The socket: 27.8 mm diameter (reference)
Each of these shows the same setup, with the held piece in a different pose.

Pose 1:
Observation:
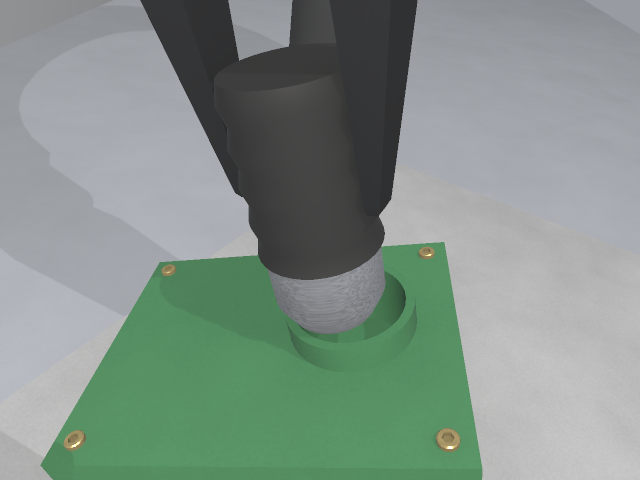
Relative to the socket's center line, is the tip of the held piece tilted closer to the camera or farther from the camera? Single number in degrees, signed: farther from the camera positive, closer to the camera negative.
0

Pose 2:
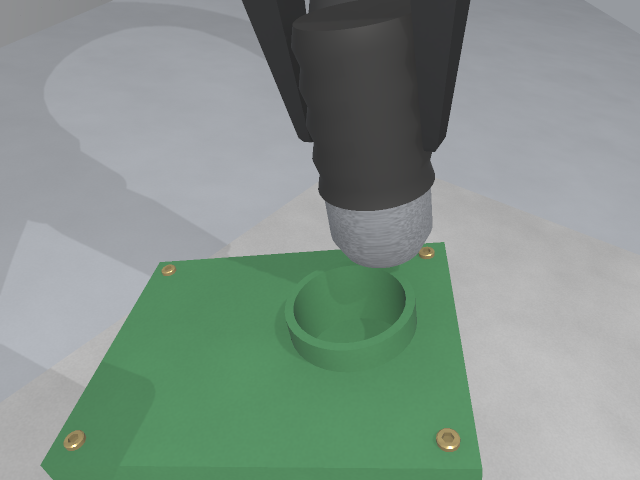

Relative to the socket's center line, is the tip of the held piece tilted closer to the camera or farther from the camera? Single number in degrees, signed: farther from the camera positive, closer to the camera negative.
0

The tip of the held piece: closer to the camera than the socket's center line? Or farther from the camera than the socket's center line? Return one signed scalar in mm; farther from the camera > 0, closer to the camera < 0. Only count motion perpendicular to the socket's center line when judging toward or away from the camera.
17.0

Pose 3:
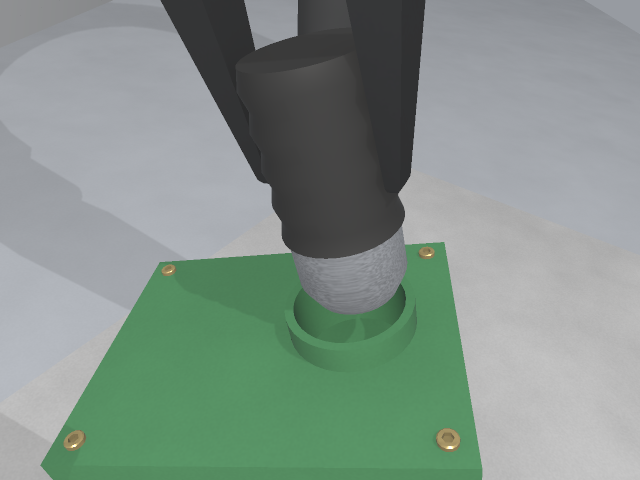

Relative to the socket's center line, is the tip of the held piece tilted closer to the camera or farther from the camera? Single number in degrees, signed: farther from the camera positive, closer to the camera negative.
-1

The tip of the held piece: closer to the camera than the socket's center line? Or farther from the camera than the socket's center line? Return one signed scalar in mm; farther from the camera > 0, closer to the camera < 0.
3.8

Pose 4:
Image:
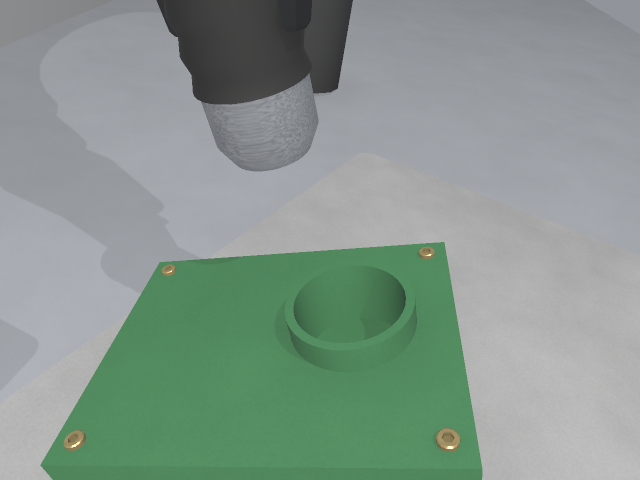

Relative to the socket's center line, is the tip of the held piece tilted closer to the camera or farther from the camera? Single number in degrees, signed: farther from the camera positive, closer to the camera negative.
5

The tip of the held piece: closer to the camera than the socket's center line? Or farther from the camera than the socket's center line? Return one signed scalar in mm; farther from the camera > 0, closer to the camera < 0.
29.1

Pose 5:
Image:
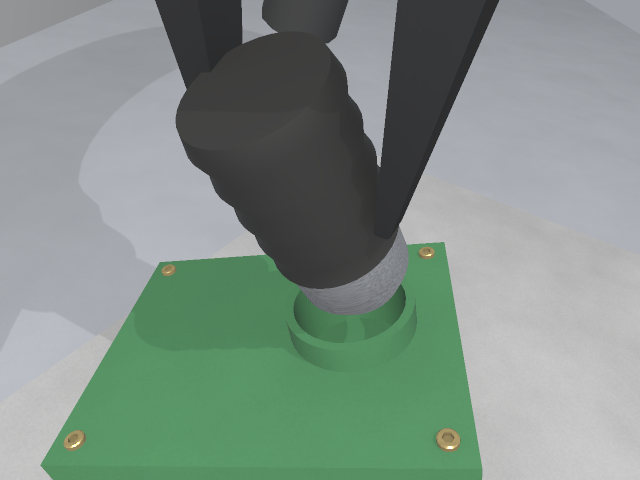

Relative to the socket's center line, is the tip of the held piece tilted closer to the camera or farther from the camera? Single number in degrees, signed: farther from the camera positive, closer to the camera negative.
17

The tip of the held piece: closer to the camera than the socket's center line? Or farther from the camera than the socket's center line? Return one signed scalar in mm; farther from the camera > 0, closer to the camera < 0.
1.8

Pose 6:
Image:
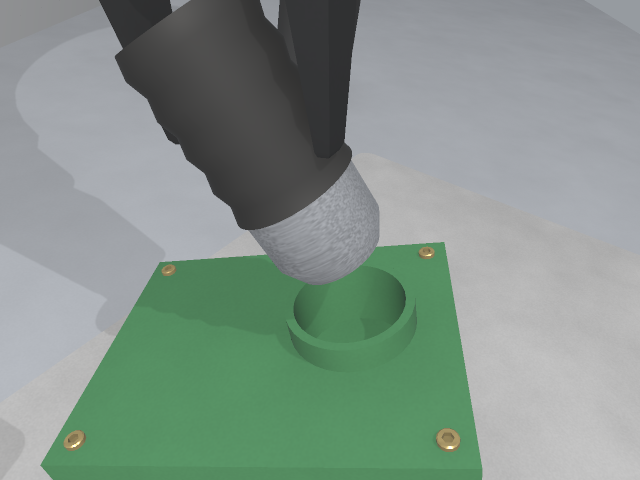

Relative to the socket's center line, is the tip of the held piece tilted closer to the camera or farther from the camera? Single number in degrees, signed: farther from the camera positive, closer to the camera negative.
-5

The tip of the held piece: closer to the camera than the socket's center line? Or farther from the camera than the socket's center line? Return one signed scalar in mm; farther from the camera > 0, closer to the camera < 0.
-0.1

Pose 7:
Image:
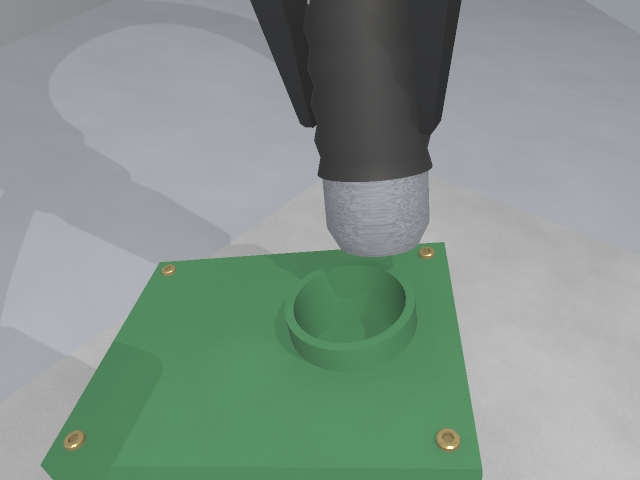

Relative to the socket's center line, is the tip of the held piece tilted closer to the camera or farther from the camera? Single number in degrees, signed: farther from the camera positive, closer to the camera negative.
-16

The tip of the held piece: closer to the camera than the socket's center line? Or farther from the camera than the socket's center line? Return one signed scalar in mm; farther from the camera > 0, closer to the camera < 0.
15.1

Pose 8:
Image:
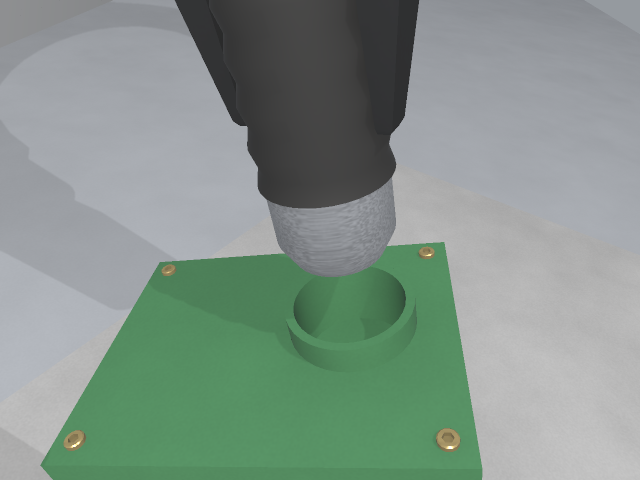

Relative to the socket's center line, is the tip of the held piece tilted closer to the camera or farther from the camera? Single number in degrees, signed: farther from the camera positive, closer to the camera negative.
0

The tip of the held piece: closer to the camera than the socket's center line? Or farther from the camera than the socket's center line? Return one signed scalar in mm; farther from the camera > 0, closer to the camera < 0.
0.0
